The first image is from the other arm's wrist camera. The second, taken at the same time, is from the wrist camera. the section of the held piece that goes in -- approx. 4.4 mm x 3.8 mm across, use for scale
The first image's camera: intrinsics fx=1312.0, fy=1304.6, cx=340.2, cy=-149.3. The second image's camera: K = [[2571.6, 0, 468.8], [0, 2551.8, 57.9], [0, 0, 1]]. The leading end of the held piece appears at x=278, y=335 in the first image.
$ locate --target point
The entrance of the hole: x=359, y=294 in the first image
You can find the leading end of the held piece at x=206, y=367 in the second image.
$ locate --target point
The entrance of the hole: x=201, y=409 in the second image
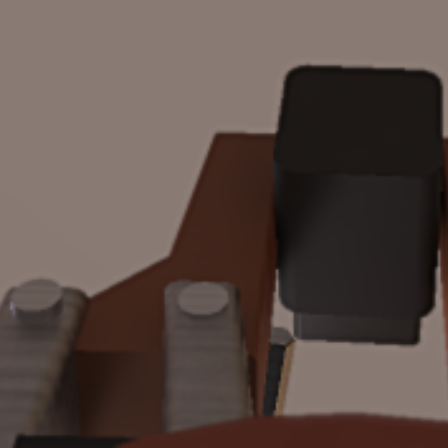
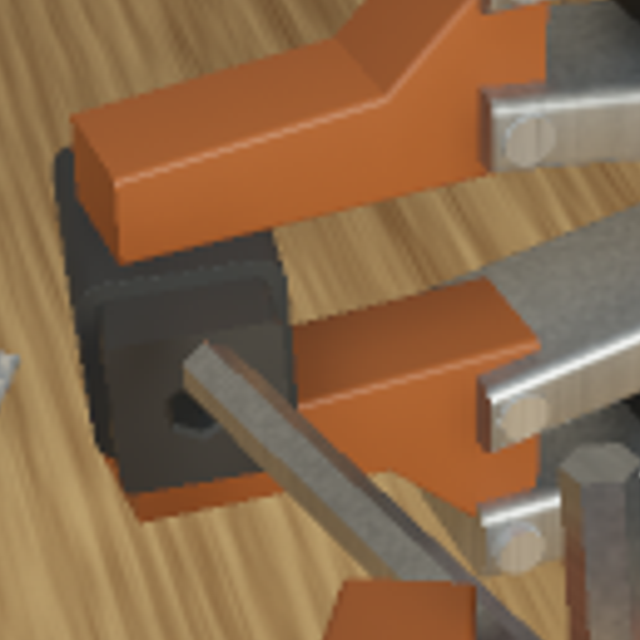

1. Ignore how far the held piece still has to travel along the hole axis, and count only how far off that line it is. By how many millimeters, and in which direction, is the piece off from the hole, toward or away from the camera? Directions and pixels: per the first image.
0.8 mm away from the camera

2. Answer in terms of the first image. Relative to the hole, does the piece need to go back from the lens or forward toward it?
Forward toward the lens, 0.8 mm.

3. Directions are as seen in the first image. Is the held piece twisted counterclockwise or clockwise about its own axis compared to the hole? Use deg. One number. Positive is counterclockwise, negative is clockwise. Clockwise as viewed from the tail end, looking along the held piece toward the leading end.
-1

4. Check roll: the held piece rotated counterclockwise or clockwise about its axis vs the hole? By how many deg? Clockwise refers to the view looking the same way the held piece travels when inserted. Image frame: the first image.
Clockwise, 1°

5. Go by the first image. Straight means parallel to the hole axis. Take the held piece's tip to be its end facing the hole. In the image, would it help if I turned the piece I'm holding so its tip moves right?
No

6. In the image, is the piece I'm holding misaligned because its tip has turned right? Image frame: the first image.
Yes

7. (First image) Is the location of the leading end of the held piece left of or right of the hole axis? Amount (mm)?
Left, 9.8 mm

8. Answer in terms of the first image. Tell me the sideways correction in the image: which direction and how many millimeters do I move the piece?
Right, 9.8 mm

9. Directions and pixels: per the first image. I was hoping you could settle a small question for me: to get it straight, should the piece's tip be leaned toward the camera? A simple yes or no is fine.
Yes

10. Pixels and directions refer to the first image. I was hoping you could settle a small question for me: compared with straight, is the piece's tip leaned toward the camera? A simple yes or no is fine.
No
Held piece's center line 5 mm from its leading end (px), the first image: x=272, y=370
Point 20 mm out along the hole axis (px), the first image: x=359, y=402
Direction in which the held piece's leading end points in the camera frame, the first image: [0.16, -0.95, -0.25]
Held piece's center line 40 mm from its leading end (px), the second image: x=478, y=631
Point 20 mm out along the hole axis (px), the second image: x=240, y=579
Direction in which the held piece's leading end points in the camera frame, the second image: [-0.49, -0.30, 0.82]
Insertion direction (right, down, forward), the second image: [-0.23, -0.49, 0.84]
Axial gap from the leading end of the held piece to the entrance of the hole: 7.8 mm
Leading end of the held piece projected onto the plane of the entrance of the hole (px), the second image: x=191, y=306
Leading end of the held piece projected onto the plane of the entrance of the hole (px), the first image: x=276, y=291
